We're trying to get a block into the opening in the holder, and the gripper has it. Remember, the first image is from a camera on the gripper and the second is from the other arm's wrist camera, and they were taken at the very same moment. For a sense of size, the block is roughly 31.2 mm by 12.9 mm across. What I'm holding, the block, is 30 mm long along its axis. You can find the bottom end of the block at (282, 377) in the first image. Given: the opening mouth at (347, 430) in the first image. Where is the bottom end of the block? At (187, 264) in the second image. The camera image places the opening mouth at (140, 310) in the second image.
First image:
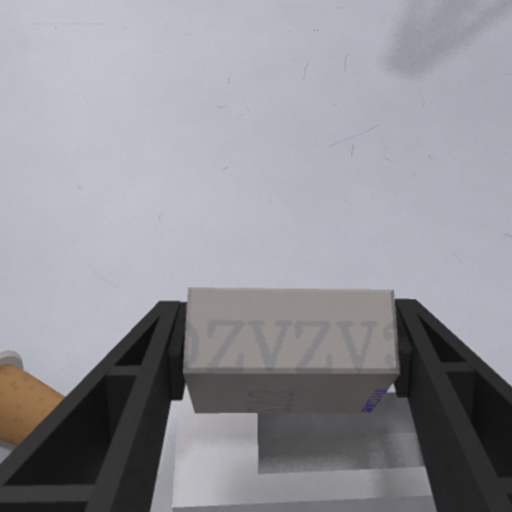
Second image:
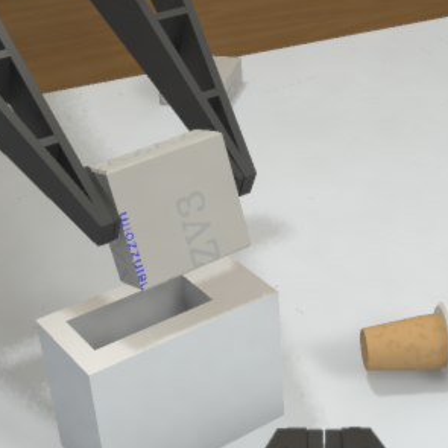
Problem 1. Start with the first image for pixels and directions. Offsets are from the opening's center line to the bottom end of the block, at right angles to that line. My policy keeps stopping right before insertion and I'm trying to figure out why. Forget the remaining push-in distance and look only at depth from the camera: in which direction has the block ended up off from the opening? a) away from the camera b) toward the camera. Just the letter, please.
a
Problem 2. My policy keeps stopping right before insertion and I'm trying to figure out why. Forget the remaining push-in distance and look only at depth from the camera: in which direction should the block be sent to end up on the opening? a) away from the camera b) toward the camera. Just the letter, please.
b
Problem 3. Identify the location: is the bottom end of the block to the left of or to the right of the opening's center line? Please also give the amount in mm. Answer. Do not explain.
left, 13 mm
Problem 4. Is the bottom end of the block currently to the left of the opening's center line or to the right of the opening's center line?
left
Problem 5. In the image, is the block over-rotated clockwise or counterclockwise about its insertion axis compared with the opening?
clockwise
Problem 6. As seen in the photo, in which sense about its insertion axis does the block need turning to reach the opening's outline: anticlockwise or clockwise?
anticlockwise
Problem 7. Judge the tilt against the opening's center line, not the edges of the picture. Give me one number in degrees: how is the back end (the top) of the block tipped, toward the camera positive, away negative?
+18°
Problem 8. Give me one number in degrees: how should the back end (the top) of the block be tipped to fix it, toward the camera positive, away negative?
-18°
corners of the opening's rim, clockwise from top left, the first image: (257, 397), (428, 390), (443, 465), (258, 474)
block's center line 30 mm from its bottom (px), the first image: (292, 328)
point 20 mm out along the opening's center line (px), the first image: (354, 373)
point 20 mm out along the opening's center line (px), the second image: (131, 243)
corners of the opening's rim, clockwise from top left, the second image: (65, 321), (181, 274), (213, 299), (94, 350)
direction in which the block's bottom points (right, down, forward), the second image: [0.22, 0.92, 0.34]
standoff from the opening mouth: 11 mm
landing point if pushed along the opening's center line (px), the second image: (191, 301)
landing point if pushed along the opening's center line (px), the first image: (282, 409)
